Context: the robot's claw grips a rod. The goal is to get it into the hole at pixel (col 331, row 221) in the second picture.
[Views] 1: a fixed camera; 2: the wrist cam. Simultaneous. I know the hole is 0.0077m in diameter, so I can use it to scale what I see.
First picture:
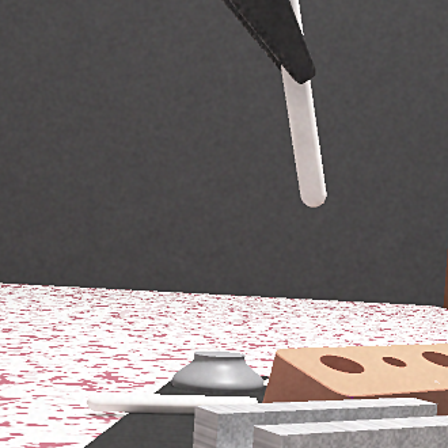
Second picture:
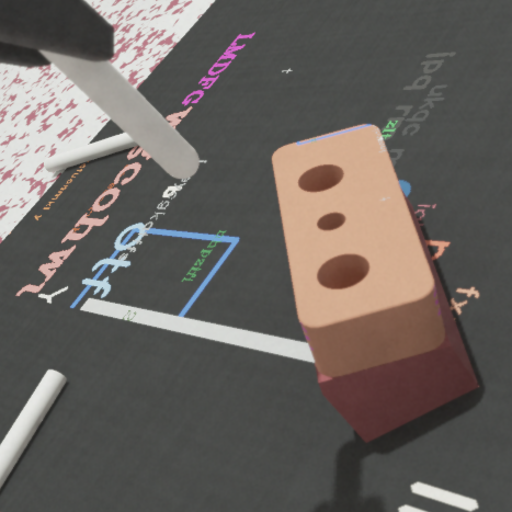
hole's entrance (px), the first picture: x=394, y=361
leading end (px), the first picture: x=315, y=206
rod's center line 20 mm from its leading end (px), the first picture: x=304, y=136
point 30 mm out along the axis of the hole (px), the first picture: x=421, y=267
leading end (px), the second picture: x=190, y=170
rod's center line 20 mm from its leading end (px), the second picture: x=132, y=113
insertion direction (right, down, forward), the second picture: [0.19, 0.72, 0.67]
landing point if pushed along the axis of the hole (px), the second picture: x=246, y=304
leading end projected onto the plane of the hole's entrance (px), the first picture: x=282, y=331
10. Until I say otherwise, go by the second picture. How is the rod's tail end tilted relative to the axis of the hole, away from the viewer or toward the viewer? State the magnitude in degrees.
16 degrees toward
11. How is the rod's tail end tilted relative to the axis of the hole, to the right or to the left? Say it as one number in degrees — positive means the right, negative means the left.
-16
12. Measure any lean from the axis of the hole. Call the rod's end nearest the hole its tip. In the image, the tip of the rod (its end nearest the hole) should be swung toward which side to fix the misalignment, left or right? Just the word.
left
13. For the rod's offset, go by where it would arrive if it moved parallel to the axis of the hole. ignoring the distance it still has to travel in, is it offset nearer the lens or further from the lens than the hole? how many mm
nearer the lens, 21.3 mm
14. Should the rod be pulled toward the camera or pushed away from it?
pushed
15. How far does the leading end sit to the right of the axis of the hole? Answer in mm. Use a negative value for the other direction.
-26.7
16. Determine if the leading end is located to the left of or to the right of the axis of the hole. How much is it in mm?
26.7 mm left
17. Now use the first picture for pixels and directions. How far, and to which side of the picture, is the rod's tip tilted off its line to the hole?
22° to the right
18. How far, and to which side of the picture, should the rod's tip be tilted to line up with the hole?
22° to the left
